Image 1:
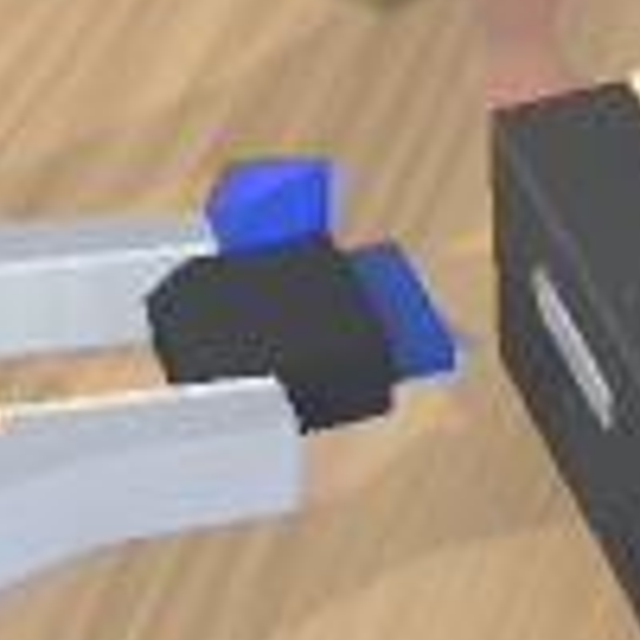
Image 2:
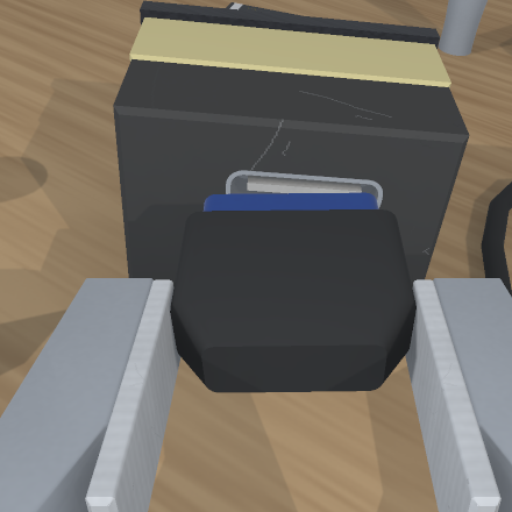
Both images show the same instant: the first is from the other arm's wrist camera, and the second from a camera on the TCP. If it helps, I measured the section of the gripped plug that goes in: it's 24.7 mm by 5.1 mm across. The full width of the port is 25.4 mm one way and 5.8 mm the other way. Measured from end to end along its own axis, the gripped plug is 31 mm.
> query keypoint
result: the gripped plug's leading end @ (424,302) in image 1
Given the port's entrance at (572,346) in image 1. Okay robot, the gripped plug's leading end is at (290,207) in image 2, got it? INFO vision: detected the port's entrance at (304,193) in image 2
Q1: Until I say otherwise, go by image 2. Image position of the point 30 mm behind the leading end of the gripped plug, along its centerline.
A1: (294,365)
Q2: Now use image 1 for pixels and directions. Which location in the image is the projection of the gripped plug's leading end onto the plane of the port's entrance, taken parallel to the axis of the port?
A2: (561,270)
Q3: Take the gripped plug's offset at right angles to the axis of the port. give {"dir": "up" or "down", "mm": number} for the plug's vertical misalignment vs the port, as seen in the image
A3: {"dir": "up", "mm": 8.9}
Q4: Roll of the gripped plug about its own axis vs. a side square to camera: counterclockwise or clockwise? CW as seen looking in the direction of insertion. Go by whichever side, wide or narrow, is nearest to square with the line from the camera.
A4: clockwise
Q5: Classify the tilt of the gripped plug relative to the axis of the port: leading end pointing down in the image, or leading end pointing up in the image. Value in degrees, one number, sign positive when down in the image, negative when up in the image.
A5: 0
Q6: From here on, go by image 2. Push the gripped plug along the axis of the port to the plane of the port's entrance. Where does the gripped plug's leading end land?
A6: (289,147)
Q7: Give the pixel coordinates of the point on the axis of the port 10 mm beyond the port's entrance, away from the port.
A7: (306,228)
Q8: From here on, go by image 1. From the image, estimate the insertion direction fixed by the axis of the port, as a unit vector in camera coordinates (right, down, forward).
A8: [0.96, -0.24, 0.16]
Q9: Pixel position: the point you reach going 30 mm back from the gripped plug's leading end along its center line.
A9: (172,361)
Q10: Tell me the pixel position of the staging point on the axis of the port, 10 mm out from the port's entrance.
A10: (491,365)
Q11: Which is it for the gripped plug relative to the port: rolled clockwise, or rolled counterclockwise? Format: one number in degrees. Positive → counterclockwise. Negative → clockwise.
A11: 6
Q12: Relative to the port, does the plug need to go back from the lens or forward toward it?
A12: Back from the lens, 2.9 mm.
